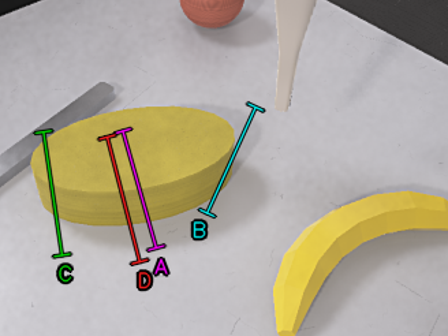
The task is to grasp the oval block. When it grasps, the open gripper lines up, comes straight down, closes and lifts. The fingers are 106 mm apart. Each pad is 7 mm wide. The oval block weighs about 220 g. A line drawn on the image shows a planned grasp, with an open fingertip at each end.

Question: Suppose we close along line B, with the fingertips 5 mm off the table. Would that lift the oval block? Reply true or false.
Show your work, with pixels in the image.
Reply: Open fingertips: (207, 213) and (255, 107)
Way in: clear.
The fingers overlap it by 28 mm from their tips.
They only catch its edge, so the first finger pushes it aside.
Answer: false
